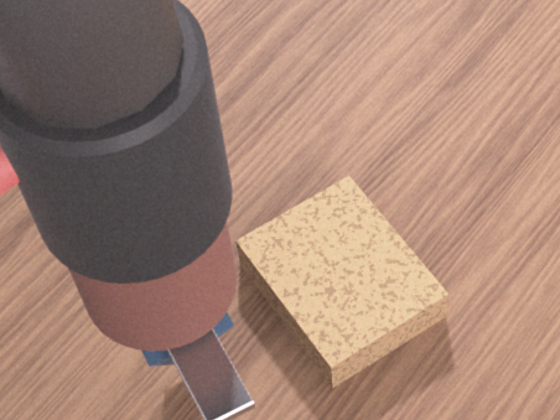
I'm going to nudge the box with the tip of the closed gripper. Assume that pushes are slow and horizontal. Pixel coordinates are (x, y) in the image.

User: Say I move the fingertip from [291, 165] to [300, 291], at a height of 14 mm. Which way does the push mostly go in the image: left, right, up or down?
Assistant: down

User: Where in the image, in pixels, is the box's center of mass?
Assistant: [341, 278]

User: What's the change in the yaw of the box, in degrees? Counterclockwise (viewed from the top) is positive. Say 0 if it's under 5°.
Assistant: 23
